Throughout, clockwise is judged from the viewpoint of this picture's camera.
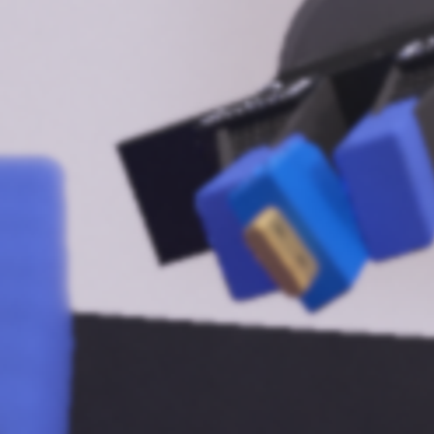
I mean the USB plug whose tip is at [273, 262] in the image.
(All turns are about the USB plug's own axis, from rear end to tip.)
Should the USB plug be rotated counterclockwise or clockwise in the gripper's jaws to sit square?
clockwise

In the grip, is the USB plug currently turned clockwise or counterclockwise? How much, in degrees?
17 degrees counterclockwise

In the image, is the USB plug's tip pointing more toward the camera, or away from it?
toward
